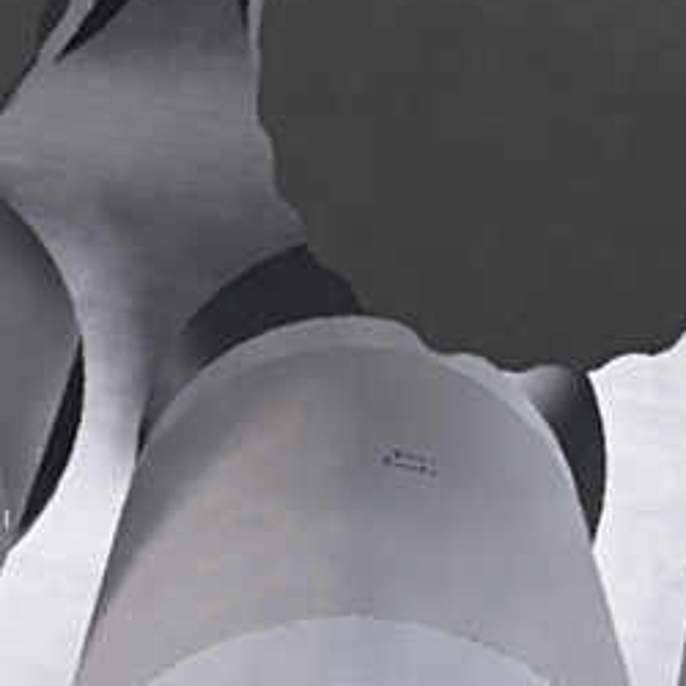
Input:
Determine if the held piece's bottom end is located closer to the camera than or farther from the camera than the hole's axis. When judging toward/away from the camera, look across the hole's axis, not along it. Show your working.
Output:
Leading end at (351, 533), hole at (372, 469)
Gap along the axis ≈ 11.0 mm
Pushed straight in, it lands at (346, 460)
Its miss has a component of 11.2 px closer to the camera
Scale that way ≈ 12.62 px/mm
Offset = 11.2 / 12.62 = 0.9 mm
=> Closer

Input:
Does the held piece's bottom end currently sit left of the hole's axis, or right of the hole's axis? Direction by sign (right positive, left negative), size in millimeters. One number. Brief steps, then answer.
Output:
Leading end at (351, 533), hole at (372, 469)
Gap along the axis ≈ 11.0 mm
Pushed straight in, it lands at (346, 460)
Its miss has a component of 24.6 px left
Scale that way ≈ 12.65 px/mm
Offset = 24.6 / 12.65 = 1.9 mm
=> -1.9

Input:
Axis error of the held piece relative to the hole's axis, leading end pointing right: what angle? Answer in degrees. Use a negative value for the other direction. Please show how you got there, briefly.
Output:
Leading end at (351, 533)
10 mm back along its center line: (351, 612)
If it were straight, that would be at (356, 612)
The difference has a component of 4.9 px left
At about 15.19 px/mm, that's 4.9 / 15.19 = 0.3 mm
Its rear end leans asin(0.3 / 10) = 2° that way, so its leading end points right
=> +2
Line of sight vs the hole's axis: 26 degrees
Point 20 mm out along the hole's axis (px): (385, 614)
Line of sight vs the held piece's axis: 28 degrees
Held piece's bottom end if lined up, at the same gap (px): (379, 542)
